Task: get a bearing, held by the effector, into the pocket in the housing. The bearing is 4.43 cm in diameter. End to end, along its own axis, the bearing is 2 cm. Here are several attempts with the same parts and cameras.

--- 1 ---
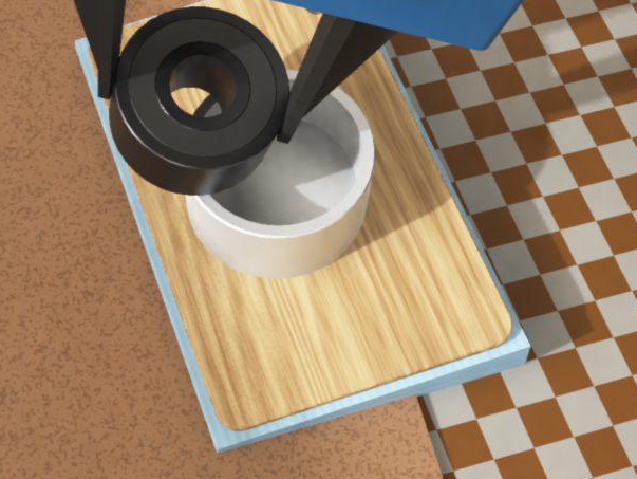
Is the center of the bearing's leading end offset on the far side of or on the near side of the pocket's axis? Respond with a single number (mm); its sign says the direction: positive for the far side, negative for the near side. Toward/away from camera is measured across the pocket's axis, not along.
7.9
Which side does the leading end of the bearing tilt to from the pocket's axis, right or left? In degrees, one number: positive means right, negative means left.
-11
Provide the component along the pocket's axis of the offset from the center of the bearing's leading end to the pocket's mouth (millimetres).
5.3

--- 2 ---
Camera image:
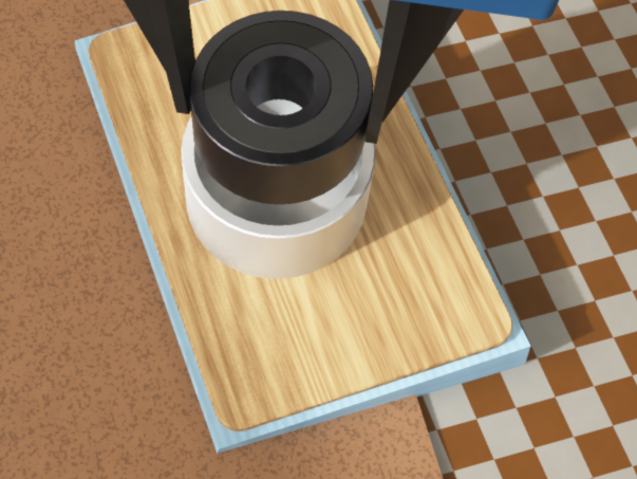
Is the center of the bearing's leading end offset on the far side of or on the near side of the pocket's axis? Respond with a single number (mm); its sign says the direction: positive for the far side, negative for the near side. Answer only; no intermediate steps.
0.0
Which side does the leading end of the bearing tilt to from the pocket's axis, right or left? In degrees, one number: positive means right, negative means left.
0
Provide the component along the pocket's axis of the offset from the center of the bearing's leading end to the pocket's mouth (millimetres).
11.7

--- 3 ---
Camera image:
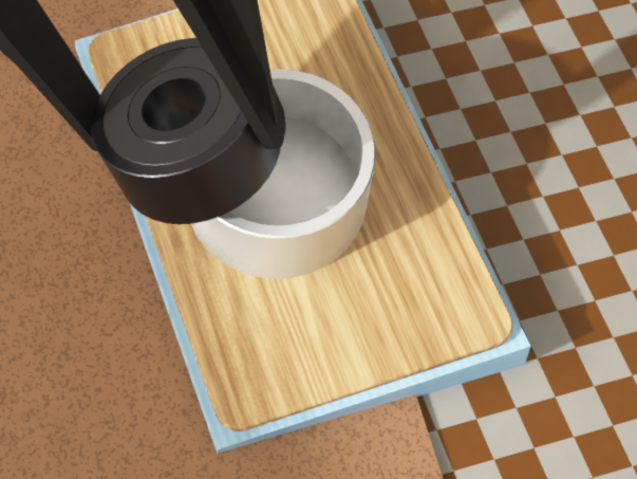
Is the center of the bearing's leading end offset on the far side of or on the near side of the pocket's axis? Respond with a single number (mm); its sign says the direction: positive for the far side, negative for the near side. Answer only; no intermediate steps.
-4.7
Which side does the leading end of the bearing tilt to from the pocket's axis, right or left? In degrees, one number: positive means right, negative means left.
16
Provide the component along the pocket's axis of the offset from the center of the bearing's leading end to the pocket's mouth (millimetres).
7.2

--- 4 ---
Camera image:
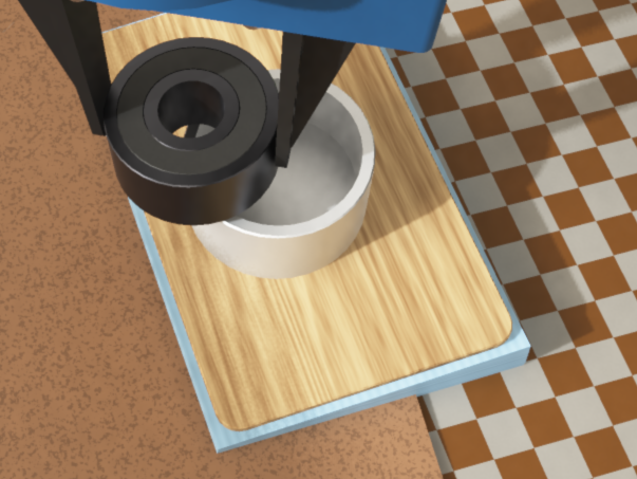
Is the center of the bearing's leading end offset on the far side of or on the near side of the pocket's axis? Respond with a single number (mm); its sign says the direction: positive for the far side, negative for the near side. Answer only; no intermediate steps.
-1.9
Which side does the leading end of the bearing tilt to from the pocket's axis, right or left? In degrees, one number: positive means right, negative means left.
1
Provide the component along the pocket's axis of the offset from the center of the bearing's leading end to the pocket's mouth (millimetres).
4.0

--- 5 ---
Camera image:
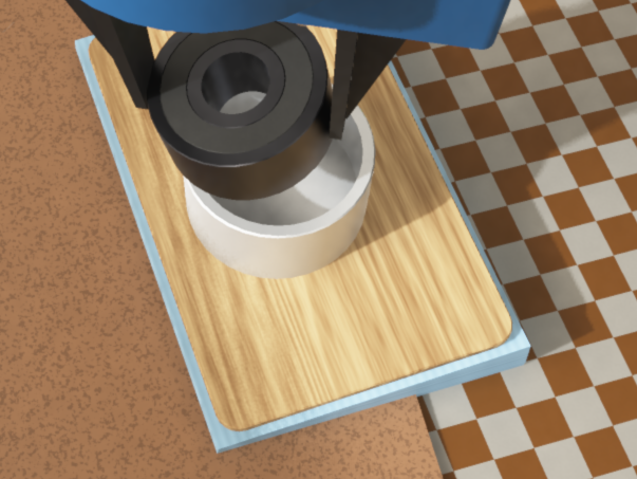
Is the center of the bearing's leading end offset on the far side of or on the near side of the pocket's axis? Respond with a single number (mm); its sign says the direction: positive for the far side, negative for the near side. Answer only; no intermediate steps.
0.4
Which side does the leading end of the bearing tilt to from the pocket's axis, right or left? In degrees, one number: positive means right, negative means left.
9
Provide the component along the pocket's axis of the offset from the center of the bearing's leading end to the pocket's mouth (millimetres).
14.4

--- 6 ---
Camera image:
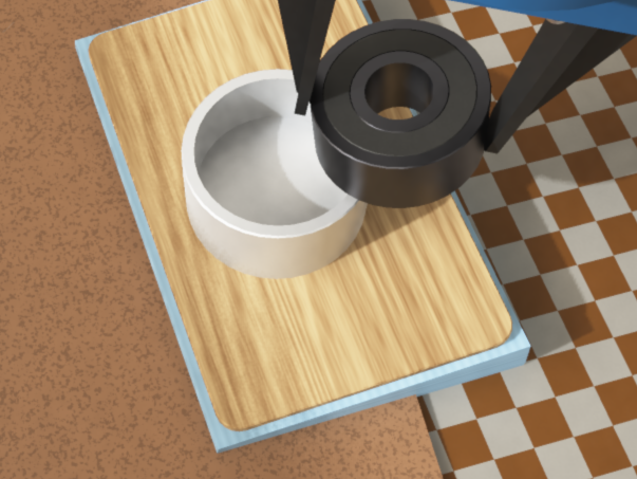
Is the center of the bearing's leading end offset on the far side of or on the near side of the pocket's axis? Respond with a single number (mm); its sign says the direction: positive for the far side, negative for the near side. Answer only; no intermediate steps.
7.6
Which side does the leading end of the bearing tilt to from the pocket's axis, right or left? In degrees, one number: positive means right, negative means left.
6
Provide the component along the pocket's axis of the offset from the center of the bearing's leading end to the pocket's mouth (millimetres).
2.6

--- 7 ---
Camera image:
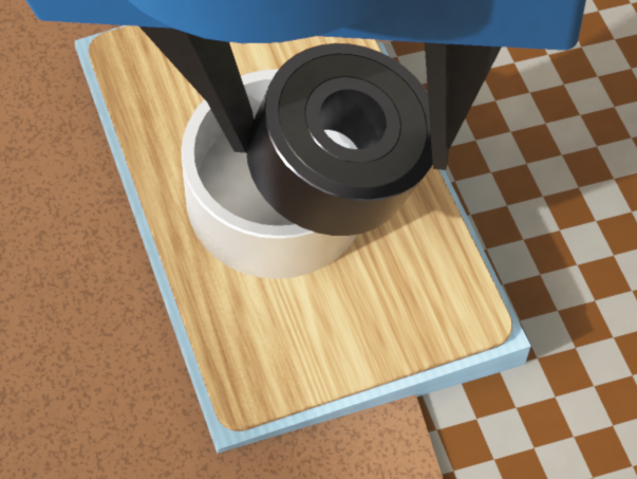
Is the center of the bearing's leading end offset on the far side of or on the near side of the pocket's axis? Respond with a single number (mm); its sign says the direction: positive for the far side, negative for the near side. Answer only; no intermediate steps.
-4.2
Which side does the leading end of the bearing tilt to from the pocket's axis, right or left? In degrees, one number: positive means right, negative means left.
-13
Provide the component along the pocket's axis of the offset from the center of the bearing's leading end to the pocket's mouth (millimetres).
5.0

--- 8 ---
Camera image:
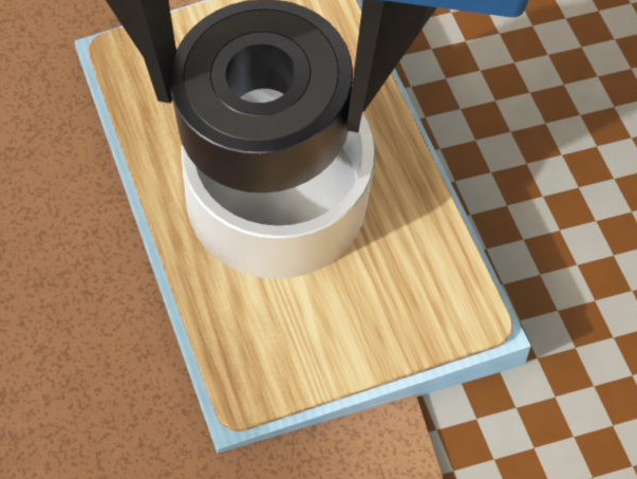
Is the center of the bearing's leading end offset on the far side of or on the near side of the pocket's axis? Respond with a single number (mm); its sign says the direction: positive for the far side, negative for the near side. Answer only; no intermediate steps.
2.3
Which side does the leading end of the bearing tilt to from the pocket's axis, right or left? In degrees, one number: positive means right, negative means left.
3
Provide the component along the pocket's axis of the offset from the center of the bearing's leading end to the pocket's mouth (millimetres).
13.2
